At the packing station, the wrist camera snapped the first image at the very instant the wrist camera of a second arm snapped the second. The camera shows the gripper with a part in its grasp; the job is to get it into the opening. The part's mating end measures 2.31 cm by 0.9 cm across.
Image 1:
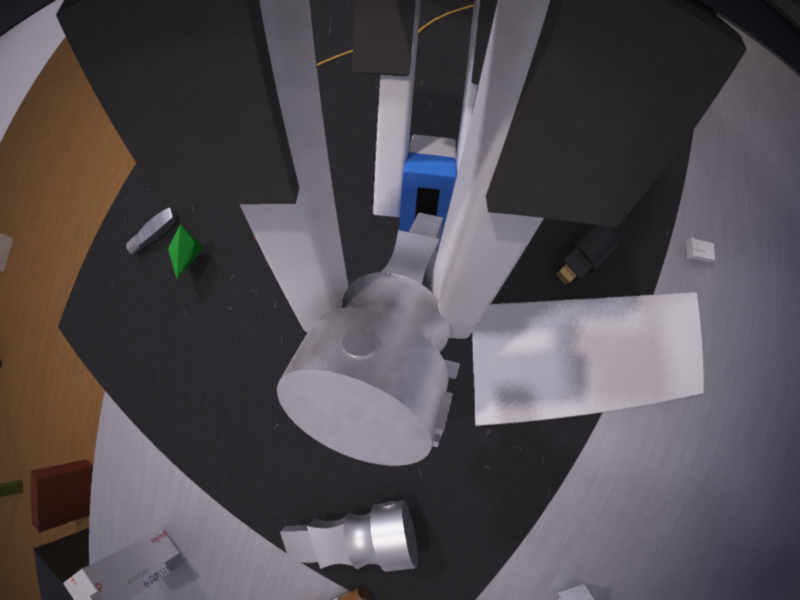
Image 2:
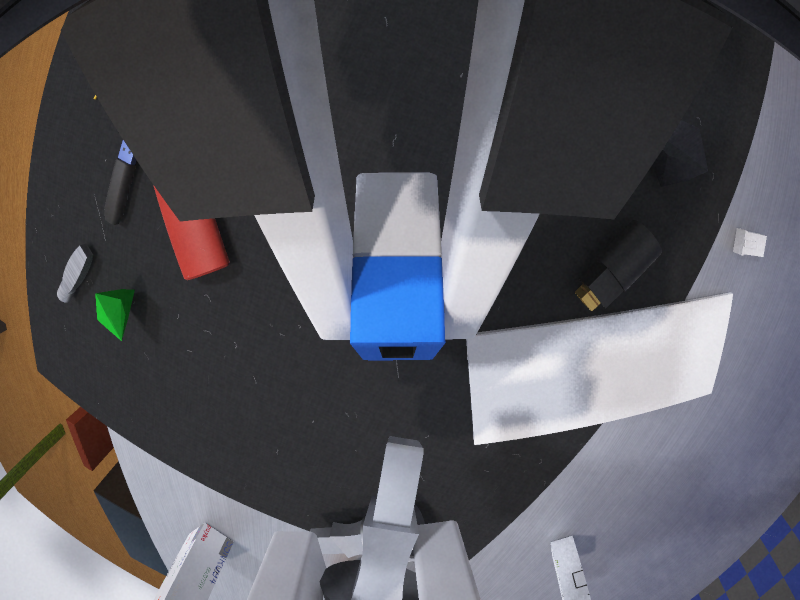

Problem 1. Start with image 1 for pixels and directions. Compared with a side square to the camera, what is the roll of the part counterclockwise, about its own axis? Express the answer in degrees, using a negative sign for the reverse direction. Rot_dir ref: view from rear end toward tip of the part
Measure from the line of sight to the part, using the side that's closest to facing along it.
+12
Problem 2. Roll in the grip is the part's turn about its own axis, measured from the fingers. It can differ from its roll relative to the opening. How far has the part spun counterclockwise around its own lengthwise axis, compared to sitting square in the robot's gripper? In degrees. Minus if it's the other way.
0
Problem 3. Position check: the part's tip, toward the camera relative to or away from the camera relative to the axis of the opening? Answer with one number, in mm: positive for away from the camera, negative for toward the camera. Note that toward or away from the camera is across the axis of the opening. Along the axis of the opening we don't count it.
-3
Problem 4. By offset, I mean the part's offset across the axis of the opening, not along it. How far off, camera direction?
3 mm too close to the camera.
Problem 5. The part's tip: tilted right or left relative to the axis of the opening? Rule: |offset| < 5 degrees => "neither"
Right
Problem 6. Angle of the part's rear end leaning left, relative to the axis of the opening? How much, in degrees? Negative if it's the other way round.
+10
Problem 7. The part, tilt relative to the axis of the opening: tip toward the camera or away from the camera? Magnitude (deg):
Away, 1 degree
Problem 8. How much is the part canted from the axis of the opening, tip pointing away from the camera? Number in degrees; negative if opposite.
+1
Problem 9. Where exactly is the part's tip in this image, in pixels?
(428, 240)
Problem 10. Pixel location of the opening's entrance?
(426, 211)
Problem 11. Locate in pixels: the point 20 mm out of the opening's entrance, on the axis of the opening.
(423, 238)
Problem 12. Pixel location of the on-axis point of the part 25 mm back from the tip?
(411, 281)
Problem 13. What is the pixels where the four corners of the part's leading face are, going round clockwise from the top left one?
(419, 212), (442, 217), (435, 265), (414, 260)
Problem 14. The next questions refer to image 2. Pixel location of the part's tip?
(404, 441)
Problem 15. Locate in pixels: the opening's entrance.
(397, 352)
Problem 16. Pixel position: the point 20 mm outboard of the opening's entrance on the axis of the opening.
(398, 423)
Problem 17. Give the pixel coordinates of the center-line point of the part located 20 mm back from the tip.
(392, 510)
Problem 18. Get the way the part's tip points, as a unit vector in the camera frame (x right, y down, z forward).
[0.17, -0.94, 0.29]
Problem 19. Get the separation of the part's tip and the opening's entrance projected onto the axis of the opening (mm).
25 mm
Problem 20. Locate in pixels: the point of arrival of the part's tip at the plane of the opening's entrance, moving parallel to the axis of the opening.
(403, 351)
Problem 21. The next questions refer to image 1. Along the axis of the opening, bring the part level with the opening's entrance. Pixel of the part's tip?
(430, 207)
